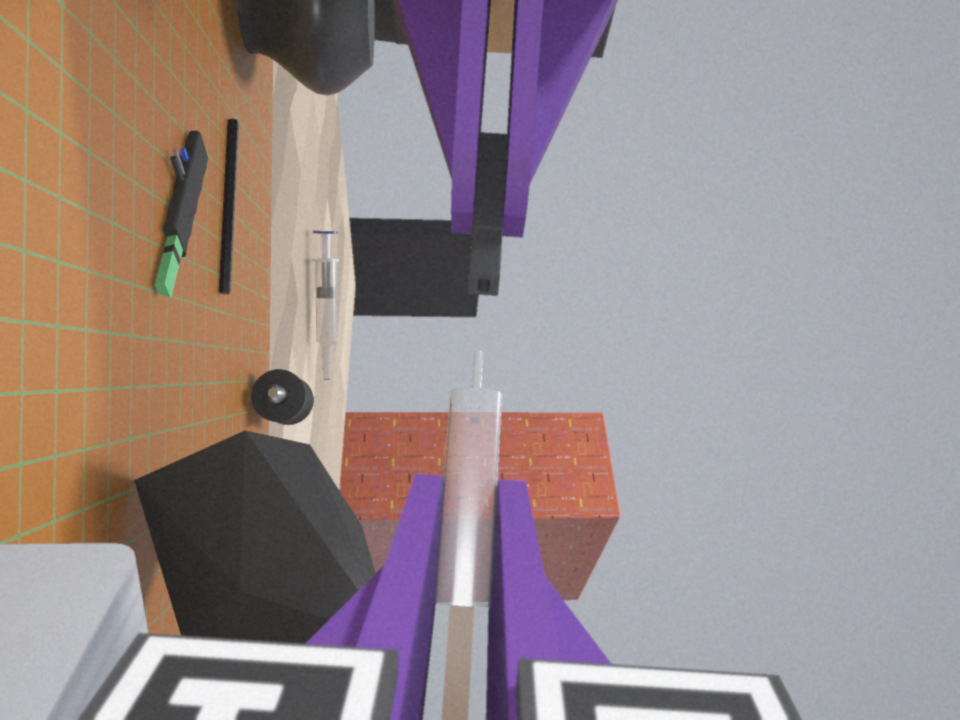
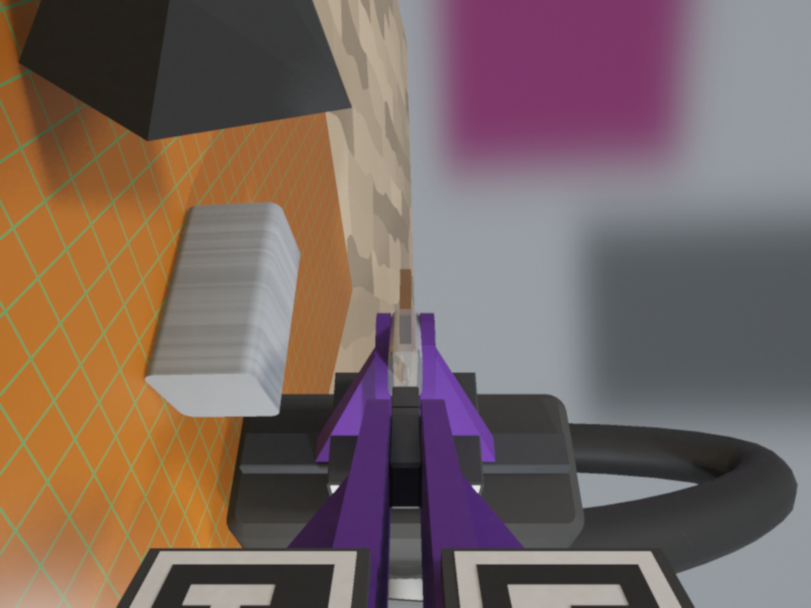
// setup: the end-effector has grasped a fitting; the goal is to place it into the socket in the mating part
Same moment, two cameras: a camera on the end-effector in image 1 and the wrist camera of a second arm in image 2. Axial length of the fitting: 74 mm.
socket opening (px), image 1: (483, 285)
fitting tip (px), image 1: (478, 355)
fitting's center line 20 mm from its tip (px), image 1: (469, 501)
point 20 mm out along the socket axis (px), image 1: (474, 418)
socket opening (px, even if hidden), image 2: (405, 405)
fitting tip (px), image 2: (405, 389)
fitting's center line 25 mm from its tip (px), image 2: (405, 341)
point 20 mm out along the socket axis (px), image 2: (405, 359)
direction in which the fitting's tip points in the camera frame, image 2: [0.00, 0.31, -0.95]
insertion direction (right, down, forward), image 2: [0.00, 0.31, -0.95]
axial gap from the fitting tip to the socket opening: 12 mm
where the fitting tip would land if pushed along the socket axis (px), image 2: (405, 419)
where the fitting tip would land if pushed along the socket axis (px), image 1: (483, 277)

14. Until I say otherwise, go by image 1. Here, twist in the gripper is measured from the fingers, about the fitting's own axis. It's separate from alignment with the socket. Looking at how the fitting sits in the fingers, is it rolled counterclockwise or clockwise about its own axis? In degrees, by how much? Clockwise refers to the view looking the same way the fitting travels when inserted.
0°

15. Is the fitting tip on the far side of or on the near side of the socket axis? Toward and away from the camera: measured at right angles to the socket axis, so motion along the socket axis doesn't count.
near side

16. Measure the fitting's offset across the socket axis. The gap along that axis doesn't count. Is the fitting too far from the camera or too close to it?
Too close to the camera, by 3 mm.
